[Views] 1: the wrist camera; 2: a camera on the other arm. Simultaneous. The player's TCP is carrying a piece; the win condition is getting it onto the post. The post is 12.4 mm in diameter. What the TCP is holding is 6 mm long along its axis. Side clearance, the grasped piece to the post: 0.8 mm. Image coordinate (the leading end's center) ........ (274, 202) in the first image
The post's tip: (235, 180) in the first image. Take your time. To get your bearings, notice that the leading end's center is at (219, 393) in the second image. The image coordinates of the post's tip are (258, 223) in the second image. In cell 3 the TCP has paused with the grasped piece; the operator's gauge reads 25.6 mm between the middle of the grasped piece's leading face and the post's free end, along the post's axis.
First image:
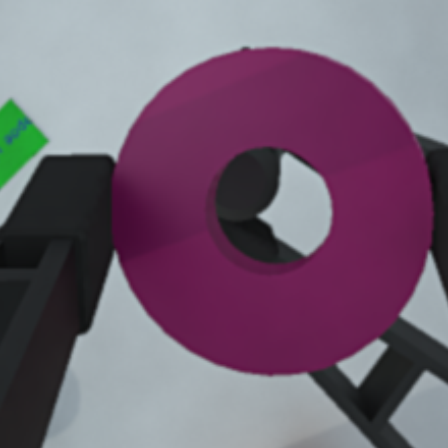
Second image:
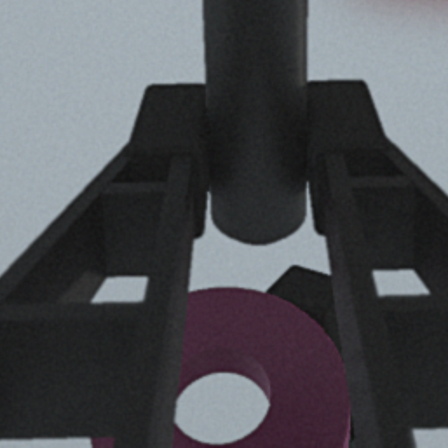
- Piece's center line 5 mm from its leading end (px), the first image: (268, 210)
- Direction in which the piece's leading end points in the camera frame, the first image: [0.14, 0.03, 0.99]
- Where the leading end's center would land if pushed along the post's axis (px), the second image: (213, 241)
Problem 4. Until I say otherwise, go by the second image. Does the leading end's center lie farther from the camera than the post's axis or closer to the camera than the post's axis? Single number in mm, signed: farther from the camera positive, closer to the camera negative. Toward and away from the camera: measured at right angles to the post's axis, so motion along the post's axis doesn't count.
-3
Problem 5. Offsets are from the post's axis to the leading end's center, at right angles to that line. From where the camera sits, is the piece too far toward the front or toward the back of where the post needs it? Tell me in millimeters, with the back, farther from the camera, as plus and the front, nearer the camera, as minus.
-3 mm
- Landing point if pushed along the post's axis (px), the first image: (278, 160)
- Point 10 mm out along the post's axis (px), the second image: (259, 285)
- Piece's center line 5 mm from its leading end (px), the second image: (221, 415)
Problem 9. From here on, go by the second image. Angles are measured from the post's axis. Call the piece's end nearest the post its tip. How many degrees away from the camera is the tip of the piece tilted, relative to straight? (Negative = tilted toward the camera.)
-7.8°
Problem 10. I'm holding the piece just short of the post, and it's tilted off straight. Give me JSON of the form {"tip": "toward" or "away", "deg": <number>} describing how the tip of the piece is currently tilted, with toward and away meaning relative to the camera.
{"tip": "toward", "deg": 7.8}
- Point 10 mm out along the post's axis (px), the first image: (231, 196)
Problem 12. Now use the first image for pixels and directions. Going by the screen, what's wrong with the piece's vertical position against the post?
It's high
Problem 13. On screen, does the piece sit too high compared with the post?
Yes
